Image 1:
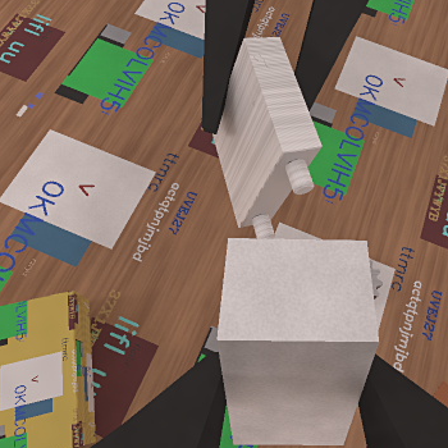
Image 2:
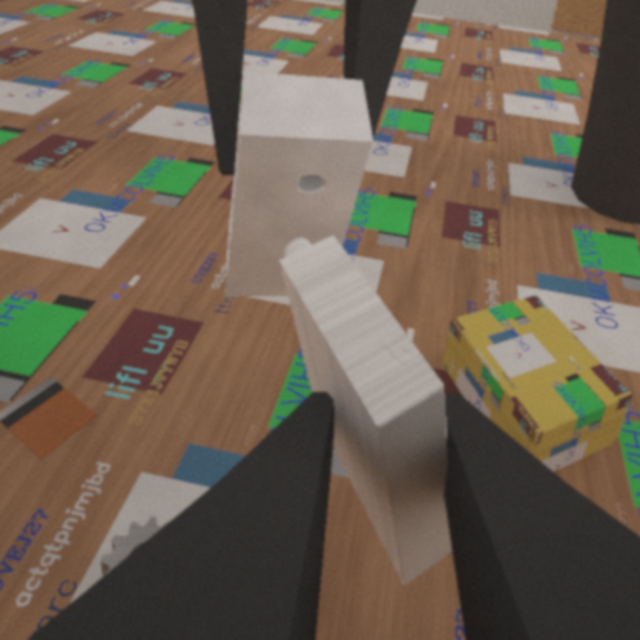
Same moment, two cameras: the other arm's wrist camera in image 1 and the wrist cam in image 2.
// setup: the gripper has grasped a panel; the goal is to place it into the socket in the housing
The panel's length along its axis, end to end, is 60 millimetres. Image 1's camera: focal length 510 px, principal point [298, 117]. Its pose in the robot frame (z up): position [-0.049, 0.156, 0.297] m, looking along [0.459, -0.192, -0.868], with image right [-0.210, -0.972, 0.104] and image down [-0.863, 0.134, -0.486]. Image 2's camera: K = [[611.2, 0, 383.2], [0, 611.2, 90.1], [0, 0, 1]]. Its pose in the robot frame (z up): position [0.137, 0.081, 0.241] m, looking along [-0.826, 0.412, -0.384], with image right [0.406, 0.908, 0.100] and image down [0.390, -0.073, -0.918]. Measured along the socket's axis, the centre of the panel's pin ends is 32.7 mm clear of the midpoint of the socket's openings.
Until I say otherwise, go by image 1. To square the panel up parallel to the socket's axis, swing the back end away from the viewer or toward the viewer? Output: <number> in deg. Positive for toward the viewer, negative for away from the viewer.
-17
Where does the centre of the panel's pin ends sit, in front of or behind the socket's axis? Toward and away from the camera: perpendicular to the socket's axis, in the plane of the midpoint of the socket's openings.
In front
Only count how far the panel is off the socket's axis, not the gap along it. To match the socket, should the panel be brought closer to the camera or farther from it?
Farther
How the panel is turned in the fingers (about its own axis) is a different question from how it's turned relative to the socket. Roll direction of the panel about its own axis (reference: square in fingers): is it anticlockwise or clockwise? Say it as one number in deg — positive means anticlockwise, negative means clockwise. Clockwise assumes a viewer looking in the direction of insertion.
+8
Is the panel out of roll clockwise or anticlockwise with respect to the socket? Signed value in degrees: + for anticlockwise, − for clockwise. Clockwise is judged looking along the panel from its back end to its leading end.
+14
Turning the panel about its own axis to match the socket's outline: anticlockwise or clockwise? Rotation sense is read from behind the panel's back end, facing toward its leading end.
Clockwise
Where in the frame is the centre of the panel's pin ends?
[284, 217]
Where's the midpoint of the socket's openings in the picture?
[282, 312]
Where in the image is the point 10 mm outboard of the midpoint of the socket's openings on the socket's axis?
[282, 285]
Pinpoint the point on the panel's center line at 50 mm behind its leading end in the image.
[248, 107]
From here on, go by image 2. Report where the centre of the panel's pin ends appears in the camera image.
[309, 306]
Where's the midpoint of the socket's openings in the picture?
[301, 230]
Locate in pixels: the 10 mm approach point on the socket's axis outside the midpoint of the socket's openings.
[302, 255]
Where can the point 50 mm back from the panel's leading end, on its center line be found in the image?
[398, 457]
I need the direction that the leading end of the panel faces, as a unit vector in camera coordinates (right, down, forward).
[-0.49, -0.40, 0.77]
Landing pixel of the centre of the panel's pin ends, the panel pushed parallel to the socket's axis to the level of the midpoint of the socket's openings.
[304, 215]
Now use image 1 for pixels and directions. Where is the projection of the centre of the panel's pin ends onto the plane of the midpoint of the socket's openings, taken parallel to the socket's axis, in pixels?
[282, 301]
